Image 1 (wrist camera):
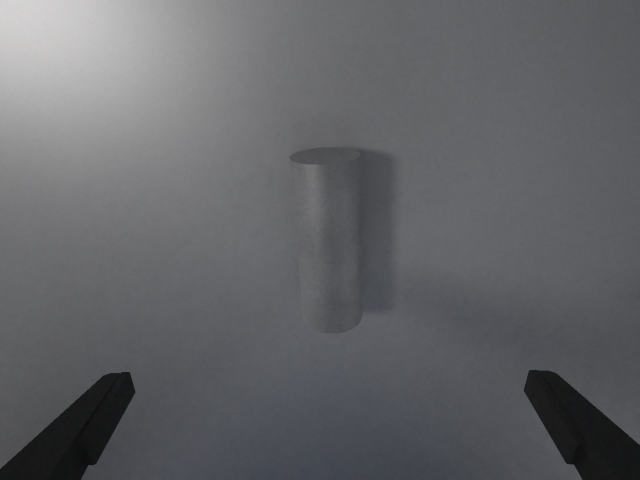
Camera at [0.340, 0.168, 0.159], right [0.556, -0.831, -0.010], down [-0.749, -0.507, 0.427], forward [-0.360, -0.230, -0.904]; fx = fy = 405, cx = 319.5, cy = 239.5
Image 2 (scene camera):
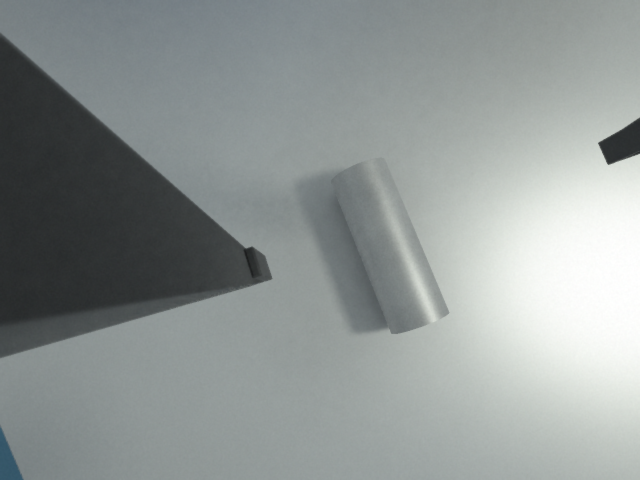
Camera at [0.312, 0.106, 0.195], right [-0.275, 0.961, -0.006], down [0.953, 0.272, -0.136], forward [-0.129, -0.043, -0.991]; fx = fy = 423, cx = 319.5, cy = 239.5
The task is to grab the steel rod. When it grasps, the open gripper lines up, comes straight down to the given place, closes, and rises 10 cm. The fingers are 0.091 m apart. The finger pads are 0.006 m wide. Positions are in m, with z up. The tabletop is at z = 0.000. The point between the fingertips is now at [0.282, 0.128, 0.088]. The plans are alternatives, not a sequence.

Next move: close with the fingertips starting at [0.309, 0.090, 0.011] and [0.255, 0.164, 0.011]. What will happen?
It's held firmly, and lifts cleanly.

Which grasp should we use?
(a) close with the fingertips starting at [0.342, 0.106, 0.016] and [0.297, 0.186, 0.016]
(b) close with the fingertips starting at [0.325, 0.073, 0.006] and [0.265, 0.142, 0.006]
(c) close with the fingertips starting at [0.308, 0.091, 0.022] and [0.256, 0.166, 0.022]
(b)

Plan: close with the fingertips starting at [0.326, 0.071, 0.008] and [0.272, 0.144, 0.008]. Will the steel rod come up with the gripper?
Yes.

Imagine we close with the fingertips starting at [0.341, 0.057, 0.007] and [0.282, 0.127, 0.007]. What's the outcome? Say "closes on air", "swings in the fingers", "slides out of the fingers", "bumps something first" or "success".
bumps something first

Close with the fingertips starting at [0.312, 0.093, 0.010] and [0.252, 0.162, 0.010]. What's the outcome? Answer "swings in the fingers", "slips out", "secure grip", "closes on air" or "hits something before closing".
secure grip

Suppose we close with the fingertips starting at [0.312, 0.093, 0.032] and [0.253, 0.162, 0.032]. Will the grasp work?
No
